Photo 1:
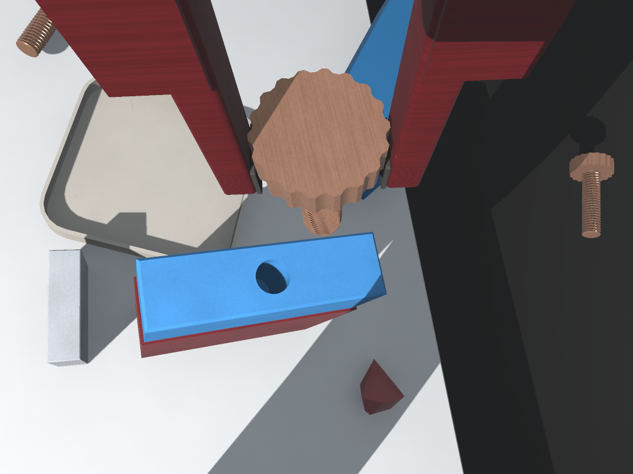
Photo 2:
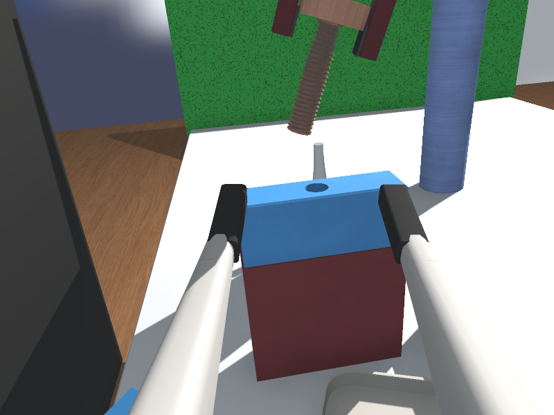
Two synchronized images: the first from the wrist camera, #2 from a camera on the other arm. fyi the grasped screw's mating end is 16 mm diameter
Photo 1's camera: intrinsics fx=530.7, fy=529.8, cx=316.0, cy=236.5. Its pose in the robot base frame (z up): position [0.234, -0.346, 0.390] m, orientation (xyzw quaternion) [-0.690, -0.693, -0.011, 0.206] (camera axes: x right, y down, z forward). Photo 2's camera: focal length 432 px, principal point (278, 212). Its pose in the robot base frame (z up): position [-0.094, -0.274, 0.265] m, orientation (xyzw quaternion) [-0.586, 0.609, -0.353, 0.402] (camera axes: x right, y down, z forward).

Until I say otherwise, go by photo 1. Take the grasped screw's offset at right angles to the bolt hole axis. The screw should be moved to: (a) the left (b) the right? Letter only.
a
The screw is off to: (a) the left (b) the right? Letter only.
b
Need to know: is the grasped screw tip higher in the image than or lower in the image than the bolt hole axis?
Higher
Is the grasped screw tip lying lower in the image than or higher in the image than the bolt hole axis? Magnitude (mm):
Higher, 16 mm
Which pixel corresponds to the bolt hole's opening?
(273, 276)
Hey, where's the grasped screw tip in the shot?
(322, 218)
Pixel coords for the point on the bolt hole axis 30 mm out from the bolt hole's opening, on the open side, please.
(289, 262)
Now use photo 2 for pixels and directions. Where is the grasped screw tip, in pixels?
(298, 131)
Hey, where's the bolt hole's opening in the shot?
(316, 187)
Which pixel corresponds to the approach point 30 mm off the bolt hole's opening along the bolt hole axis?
(314, 145)
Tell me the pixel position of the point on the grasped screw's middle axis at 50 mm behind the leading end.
(322, 47)
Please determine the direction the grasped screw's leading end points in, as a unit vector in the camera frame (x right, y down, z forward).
[-0.25, 0.87, 0.42]
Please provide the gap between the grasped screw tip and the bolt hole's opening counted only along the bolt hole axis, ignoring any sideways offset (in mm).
45 mm
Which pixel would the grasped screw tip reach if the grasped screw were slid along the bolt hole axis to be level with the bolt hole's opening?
(302, 197)
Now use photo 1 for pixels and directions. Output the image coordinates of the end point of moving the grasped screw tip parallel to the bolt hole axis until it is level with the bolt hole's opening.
(293, 245)
